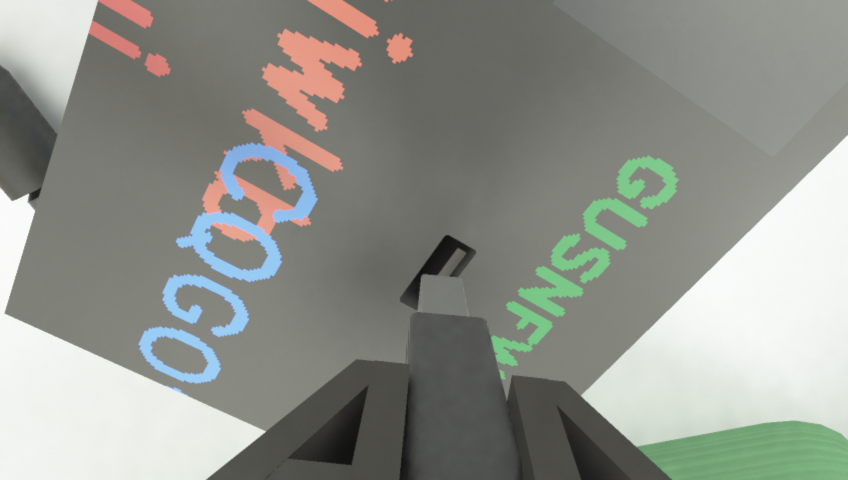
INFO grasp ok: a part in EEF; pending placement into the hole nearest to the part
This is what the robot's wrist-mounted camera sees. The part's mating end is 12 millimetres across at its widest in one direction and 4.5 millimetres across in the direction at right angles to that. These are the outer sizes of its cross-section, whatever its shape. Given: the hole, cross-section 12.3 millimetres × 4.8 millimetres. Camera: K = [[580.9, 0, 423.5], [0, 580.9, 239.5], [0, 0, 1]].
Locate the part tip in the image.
(435, 323)
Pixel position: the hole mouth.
(436, 276)
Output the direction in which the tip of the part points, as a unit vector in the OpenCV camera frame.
[-0.01, -0.33, 0.94]
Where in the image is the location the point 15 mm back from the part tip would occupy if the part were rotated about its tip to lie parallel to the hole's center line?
(429, 423)
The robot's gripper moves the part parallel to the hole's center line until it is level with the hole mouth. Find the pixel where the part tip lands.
(439, 269)
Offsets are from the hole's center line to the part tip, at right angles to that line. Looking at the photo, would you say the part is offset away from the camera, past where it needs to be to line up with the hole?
No
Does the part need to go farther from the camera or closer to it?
Farther from the camera, by 1.2 mm.
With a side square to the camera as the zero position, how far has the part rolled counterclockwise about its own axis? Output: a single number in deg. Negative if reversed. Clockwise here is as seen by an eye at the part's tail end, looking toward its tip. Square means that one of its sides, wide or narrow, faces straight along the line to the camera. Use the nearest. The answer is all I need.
-10
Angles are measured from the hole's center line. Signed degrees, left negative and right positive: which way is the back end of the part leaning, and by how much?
+3°
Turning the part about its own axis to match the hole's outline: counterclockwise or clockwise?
Clockwise
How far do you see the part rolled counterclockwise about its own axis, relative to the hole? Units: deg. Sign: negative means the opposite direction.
+26
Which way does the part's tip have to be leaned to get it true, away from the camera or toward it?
Toward
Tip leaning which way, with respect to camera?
Away from the camera.
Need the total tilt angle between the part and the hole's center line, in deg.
10
